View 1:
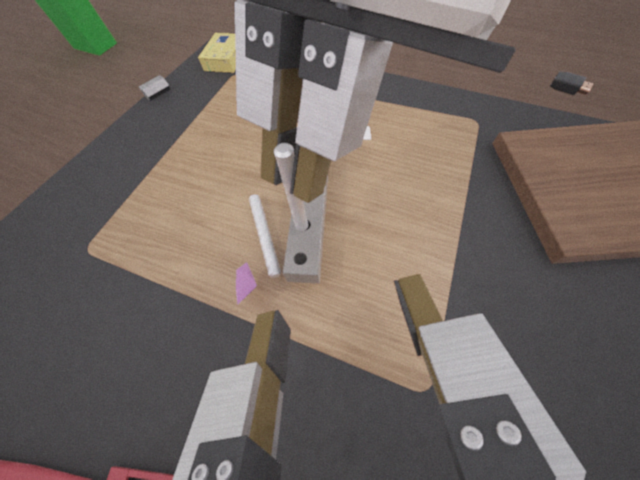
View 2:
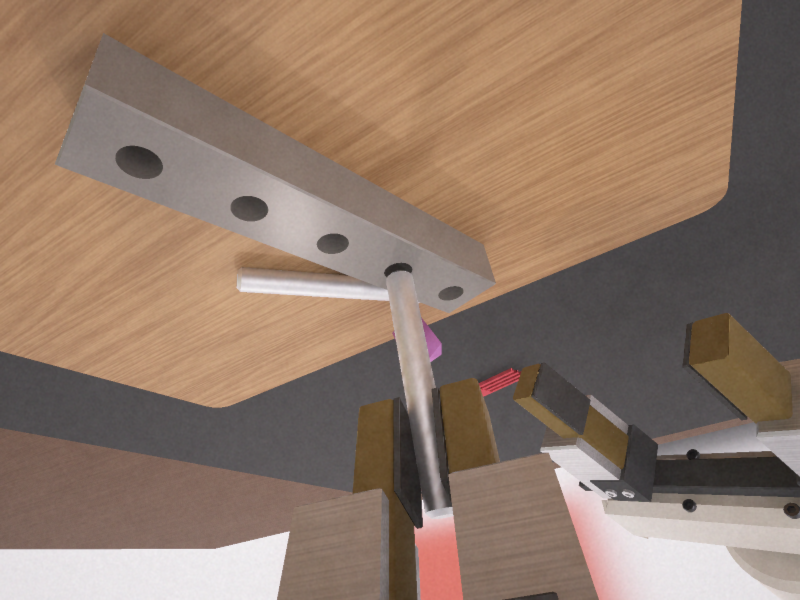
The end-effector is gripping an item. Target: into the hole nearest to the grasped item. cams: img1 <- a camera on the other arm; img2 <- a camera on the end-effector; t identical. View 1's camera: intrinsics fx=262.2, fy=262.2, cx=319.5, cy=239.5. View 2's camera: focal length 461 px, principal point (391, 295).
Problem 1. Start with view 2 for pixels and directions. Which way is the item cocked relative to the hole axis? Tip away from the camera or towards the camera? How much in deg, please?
0.0°

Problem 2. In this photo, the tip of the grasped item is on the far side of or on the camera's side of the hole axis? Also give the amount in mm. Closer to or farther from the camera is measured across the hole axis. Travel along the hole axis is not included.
2.2 mm to the far side
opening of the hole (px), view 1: (304, 224)
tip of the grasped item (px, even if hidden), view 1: (301, 226)
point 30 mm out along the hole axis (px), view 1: (298, 199)
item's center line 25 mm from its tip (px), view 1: (297, 206)
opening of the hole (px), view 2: (398, 271)
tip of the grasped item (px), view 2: (398, 275)
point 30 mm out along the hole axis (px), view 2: (413, 355)
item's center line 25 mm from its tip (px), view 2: (411, 343)
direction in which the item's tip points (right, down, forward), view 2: [-0.14, -0.83, 0.54]
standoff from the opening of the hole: 0.2 mm
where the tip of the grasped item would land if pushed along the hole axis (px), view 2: (398, 275)
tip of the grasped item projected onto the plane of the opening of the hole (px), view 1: (301, 226)

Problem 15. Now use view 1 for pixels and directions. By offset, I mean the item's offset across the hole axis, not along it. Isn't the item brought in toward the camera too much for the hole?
Yes

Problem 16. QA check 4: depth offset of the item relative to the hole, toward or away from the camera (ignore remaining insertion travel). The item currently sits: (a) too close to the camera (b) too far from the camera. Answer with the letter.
a
